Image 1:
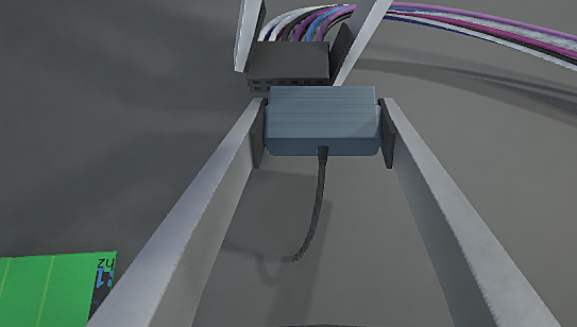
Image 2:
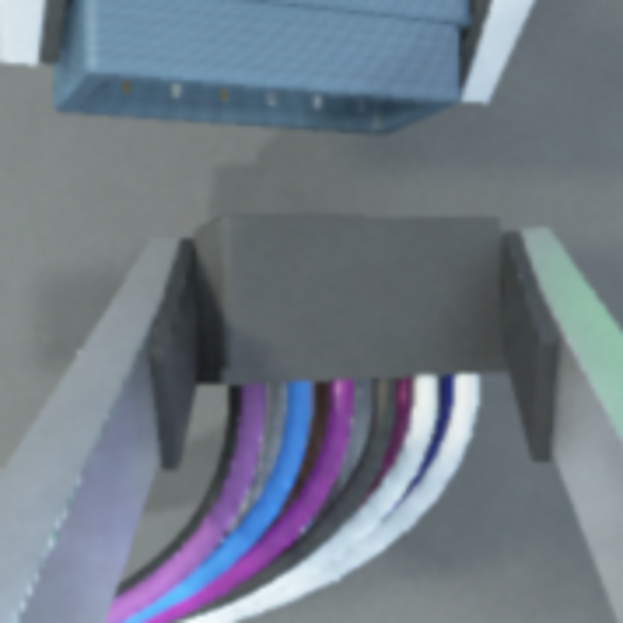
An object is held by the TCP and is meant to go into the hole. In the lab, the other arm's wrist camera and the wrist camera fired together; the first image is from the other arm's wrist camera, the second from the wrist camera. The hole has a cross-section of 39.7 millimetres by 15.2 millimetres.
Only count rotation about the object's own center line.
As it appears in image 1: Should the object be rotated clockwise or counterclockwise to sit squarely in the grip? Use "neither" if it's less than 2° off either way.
Clockwise
